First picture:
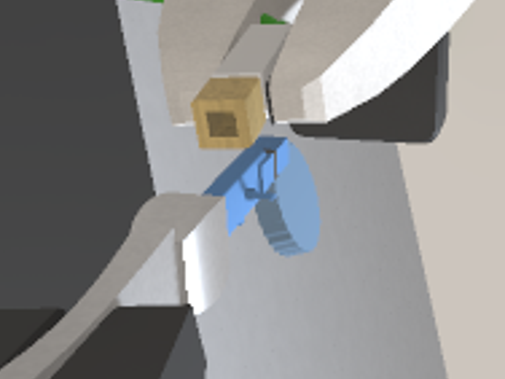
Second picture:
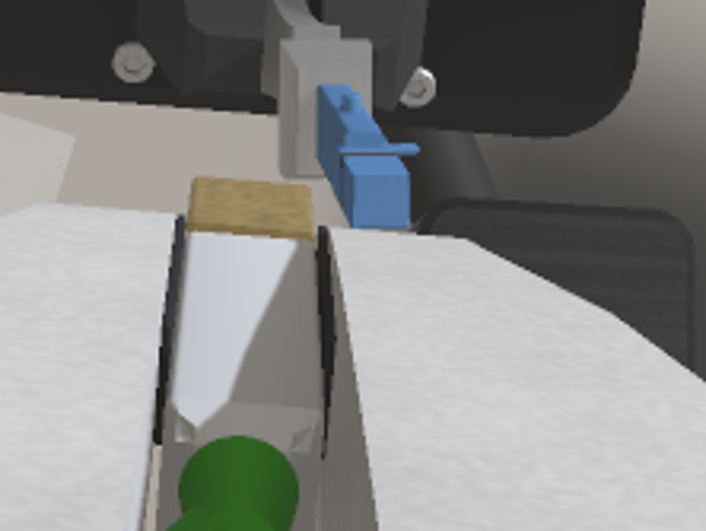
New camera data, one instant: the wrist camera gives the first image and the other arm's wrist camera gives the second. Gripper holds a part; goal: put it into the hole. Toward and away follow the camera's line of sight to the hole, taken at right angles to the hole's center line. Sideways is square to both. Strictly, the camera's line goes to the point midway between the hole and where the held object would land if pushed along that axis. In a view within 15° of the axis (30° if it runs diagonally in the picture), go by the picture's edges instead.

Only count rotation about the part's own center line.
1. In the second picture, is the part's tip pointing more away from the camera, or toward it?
Toward
